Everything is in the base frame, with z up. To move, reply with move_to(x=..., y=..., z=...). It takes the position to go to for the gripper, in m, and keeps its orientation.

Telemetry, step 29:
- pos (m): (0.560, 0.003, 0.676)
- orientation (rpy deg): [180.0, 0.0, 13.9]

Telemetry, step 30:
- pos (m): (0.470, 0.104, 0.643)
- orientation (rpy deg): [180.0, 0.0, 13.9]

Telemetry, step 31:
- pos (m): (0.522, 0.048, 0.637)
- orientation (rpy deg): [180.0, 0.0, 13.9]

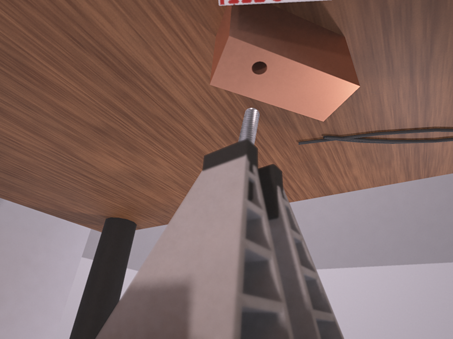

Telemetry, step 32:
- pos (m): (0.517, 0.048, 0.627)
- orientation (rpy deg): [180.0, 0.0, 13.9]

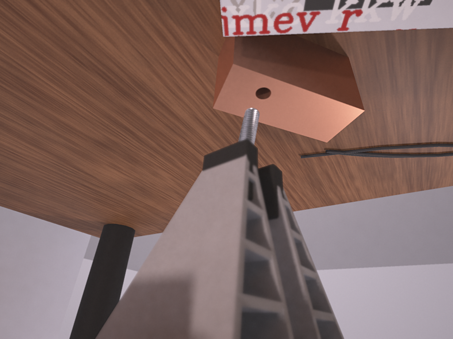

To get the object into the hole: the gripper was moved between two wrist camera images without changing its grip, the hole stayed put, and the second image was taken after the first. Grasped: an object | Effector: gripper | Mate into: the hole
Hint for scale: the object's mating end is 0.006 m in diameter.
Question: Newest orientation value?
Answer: [180.0, 0.0, 13.9]
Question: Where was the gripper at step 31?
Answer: (0.522, 0.048, 0.637)
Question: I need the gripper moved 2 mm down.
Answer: move_to(x=0.517, y=0.048, z=0.625)
